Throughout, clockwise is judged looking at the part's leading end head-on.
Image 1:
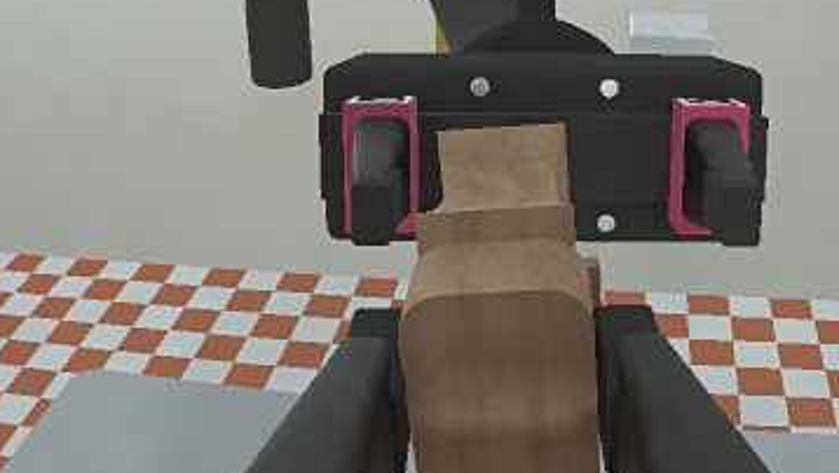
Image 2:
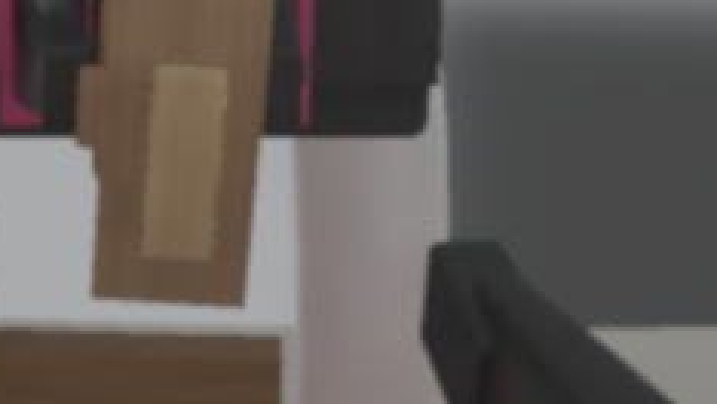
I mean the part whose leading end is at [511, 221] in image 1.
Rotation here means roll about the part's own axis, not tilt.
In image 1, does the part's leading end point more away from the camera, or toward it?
Away
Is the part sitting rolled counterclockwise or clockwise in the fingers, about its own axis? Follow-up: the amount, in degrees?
Clockwise, 4 degrees
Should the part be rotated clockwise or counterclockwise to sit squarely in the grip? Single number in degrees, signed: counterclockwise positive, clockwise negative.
4
